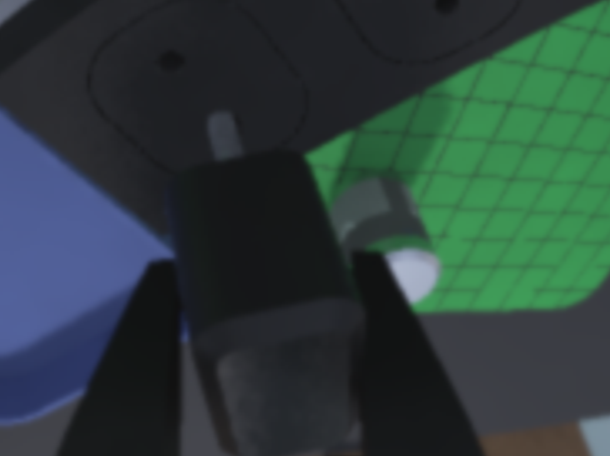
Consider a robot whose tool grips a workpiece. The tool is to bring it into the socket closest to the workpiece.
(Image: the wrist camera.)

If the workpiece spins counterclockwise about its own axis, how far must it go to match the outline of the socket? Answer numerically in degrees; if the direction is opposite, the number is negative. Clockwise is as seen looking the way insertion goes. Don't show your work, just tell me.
27
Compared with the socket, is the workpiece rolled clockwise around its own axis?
Yes
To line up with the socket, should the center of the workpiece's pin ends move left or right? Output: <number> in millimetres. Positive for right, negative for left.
-2.2
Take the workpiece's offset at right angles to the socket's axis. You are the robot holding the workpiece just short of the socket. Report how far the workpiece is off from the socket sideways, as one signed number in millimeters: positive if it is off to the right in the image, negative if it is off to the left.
+2.2 mm
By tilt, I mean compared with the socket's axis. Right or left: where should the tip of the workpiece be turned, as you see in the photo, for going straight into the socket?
right
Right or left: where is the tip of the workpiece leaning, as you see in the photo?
left
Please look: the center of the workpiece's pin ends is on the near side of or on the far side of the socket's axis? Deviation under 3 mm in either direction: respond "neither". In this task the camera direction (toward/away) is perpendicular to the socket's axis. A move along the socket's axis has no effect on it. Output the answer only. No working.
Far side
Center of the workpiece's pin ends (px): (226, 162)
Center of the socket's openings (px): (201, 95)
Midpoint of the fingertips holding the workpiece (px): (265, 260)
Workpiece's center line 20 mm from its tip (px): (247, 246)
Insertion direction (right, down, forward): [-0.19, -0.79, 0.58]
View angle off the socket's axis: 38°
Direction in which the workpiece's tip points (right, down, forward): [-0.23, -0.78, 0.58]
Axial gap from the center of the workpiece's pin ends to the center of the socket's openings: 13.4 mm
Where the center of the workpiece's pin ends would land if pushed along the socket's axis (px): (217, 114)
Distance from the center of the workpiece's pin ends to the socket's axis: 5.4 mm
